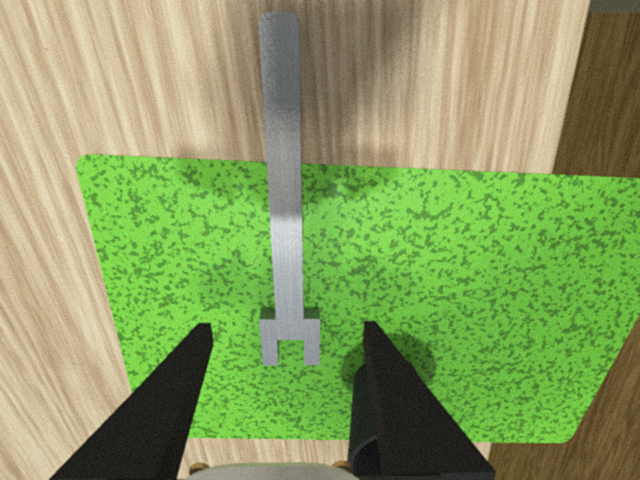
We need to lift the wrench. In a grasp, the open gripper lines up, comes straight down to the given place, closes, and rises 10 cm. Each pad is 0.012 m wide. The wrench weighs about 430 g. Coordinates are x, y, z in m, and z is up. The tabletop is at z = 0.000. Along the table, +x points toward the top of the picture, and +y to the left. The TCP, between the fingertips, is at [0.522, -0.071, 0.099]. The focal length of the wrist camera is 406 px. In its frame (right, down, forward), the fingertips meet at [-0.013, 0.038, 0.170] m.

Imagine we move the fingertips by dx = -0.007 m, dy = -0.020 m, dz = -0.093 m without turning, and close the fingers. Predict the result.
A finger hits the wrench on the way in.

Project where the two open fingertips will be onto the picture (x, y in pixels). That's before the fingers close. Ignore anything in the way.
[276, 238] and [377, 237]

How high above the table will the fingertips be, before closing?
0.006 m

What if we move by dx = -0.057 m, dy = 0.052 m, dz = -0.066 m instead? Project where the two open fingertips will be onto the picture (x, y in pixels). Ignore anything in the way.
[163, 331] and [264, 330]

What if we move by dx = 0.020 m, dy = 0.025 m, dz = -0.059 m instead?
[182, 224] and [304, 224]
